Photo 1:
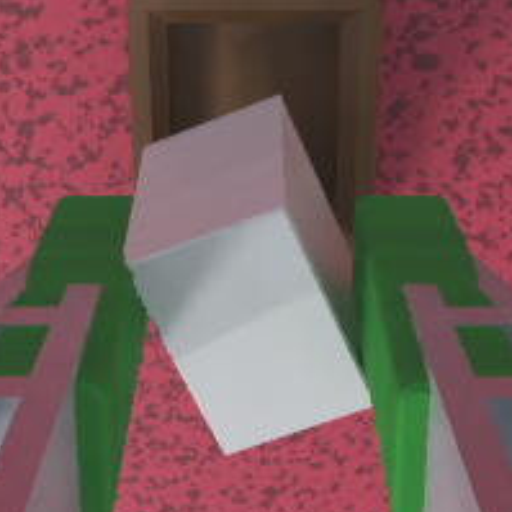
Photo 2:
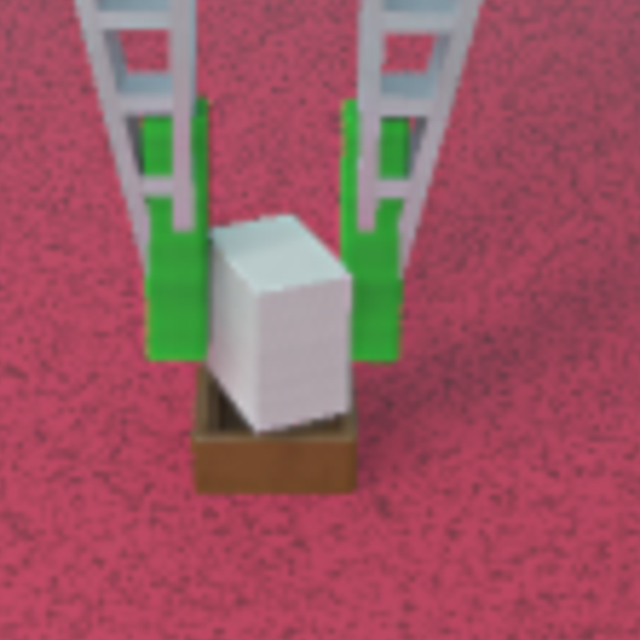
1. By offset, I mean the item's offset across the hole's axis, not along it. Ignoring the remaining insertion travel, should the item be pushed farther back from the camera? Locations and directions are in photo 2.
Yes.
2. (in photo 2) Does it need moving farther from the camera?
Yes.
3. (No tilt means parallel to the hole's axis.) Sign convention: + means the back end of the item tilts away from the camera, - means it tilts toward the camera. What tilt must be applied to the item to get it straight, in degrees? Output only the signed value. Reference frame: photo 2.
+4
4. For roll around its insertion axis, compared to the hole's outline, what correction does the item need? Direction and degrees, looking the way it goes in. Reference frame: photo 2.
Clockwise 23°
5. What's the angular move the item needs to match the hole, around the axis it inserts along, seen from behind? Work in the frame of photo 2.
23 degrees clockwise
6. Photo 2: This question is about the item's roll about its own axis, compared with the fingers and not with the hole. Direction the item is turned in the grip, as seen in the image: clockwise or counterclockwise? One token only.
counterclockwise
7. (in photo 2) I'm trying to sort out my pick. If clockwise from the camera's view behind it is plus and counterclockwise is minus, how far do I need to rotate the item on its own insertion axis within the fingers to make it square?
23°
